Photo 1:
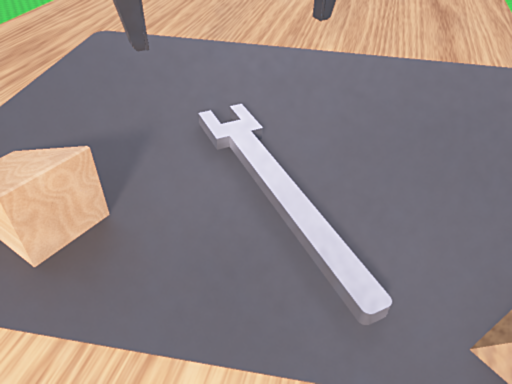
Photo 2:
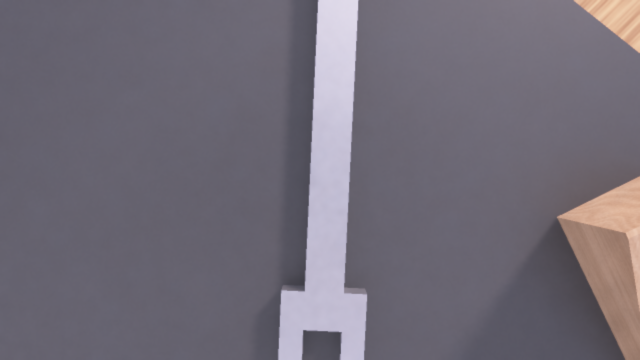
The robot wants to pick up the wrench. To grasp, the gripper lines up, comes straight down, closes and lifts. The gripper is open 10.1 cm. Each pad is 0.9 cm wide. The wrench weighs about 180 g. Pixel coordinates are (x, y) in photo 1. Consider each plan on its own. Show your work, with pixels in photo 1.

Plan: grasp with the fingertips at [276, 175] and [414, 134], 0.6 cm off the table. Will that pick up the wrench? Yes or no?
Way in: a finger hits the wrench at [278, 177].
Answer: No

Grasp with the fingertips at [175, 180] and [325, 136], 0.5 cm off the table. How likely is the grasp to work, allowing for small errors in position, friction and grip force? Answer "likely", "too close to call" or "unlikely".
Way in: clear.
The fingers overlap it by 0.4 cm from their tips.
Width at the pads: 1.3 cm
Once gripped, the pads press on it head-on.
Weight: about 180 g
Center of mass: [272, 180], 2.3 cm horizontally from the middle of where it's gripped
The pads can hold that.
Answer: likely

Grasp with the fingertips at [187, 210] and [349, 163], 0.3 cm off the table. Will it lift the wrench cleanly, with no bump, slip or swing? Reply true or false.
Way in: clear.
The fingers overlap it by 0.6 cm from their tips.
Width at the pads: 1.3 cm
Once gripped, the pads press on it head-on.
Weight: about 180 g
Center of mass: [272, 180], 0.3 cm horizontally from the middle of where it's gripped
The pads can hold that.
Answer: true
